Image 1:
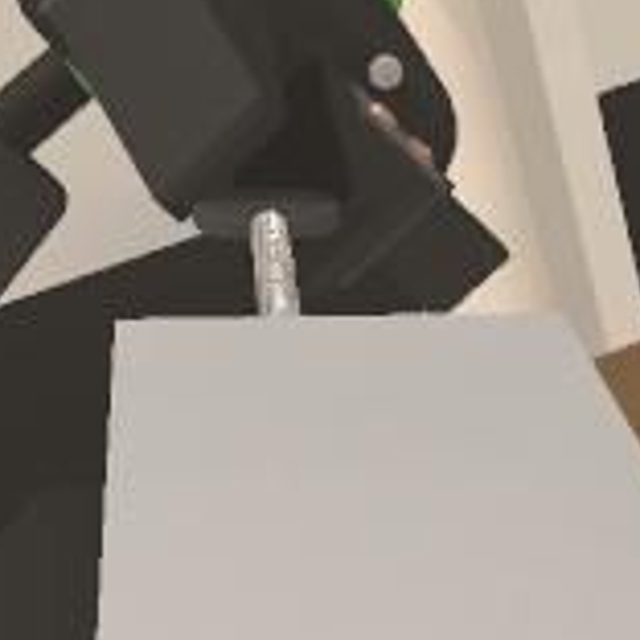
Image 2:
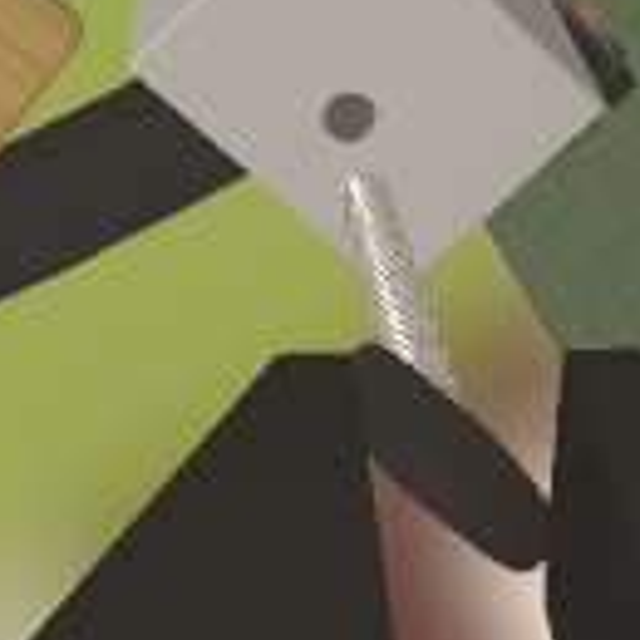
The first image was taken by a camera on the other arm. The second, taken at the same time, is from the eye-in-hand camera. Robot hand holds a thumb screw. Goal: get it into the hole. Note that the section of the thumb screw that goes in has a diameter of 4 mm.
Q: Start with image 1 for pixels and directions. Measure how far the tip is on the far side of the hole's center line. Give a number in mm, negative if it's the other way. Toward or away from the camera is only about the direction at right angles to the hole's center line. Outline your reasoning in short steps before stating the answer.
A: Image 1: tip at [281, 331], hole at [341, 430]
Image 2: tip at [364, 195], hole at [349, 117]
Let g be the gap along the axis, d the offset away from image 1's camera, and s the offset to the right in image 1
s ≈ -3.2 mm
In image 1 it looks 10.1 mm out along the axis: 0.49 g - 0.87 d - 0.02 s = 10.1
In image 2 it looks 0.1 mm across the axis (right is positive): 0.91 d + 0.4 s = 0.1
Solving: g = 23.2 mm, d = 1.5 mm
=> 1.5

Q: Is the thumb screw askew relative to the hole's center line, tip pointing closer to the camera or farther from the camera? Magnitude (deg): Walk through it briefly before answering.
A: Tip at [281, 331]
30 mm back along its center line: [269, 229]
If it were straight, that would be at [261, 217]
The difference has a component of 13.8 px farther from the camera
At about 8.55 px/mm, that's 13.8 / 8.55 = 1.6 mm
Its rear end leans asin(1.6 / 30) = 3° that way, so its tip points closer to the camera
=> 3° closer

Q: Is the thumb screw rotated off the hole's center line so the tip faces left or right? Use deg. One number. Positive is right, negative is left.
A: -1
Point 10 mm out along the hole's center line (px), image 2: [357, 165]
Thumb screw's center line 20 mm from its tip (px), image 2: [404, 322]
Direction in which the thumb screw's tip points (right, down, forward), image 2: [-0.10, -0.44, 0.89]
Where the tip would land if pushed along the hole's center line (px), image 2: [343, 80]
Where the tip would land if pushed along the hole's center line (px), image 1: [303, 455]
